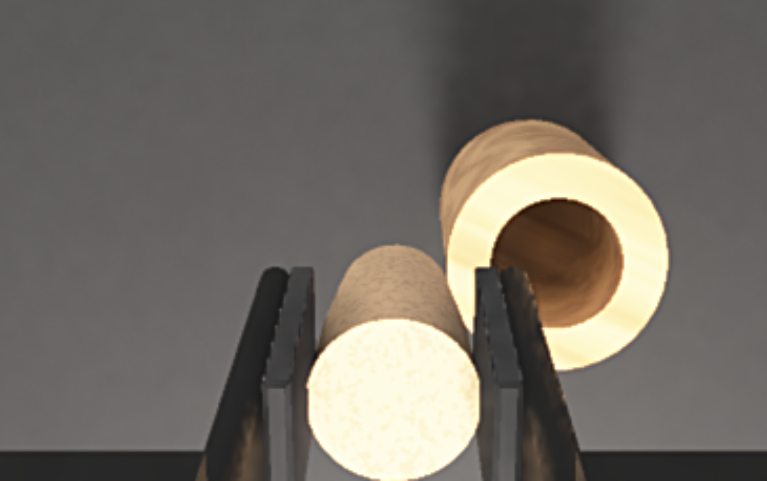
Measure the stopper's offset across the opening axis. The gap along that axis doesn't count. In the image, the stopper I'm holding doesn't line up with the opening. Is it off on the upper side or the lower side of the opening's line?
lower
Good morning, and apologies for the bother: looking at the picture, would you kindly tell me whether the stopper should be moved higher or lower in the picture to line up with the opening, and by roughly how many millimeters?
Higher, by 2.0 mm
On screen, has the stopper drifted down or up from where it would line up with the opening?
Down
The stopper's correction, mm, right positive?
19.4 mm
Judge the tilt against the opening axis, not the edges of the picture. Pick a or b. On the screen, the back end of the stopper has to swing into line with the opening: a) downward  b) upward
b
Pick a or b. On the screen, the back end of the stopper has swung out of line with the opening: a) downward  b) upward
a
